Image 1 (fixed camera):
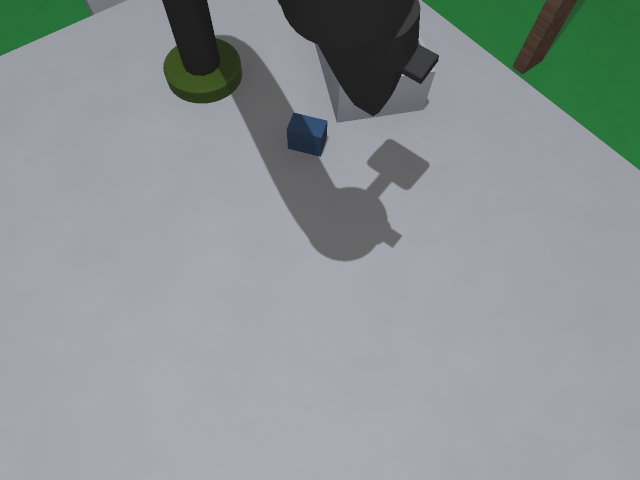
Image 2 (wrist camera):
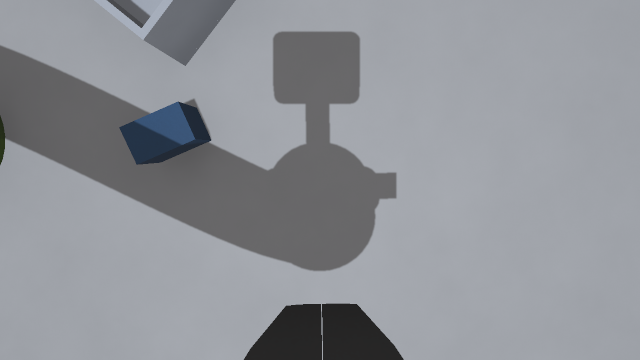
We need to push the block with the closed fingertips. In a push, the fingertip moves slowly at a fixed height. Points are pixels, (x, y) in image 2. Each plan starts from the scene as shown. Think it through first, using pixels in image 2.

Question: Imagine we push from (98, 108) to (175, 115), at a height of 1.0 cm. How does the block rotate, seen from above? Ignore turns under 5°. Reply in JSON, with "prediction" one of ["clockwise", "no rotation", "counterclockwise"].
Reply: Center of mass: (168, 134)
Looking along the push, its line passes 1.2 cm left of the center of mass.
Pushing on the left turns it clockwise.
Answer: {"prediction": "clockwise"}

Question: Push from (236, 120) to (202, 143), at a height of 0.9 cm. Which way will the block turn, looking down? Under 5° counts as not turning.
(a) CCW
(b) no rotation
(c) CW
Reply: Center of mass: (168, 134)
Looking along the push, its line passes 1.5 cm left of the center of mass.
Pushing on the left turns it clockwise.
Answer: c

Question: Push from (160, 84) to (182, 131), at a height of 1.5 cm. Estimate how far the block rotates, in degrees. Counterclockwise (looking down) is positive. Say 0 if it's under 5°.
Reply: Center of mass: (168, 134)
Looking along the push, its line passes 0.8 cm left of the center of mass.
Pushing on the left turns it clockwise.
Answer: -22

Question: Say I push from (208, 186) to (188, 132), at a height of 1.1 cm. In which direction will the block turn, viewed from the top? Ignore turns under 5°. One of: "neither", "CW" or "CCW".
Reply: Center of mass: (168, 134)
Looking along the push, its line passes 1.0 cm right of the center of mass.
Pushing on the right turns it counterclockwise.
Answer: CCW

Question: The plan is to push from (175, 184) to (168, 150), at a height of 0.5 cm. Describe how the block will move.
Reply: Center of mass: (168, 134)
Looking along the push, its line passes 0.7 cm left of the center of mass.
Pushing on the left turns it clockwise.
Answer: It slides, and turns clockwise by about 20° (seen from above).

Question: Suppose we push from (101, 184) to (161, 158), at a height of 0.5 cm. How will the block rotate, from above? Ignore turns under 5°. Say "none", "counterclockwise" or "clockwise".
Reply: Center of mass: (168, 134)
Looking along the push, its line passes 1.0 cm right of the center of mass.
Pushing on the right turns it counterclockwise.
Answer: counterclockwise

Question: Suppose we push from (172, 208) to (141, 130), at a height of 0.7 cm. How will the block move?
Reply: Center of mass: (168, 134)
Looking along the push, its line passes 1.9 cm left of the center of mass.
Pushing on the left turns it clockwise.
Answer: It slides, and turns clockwise by about 50° (seen from above).
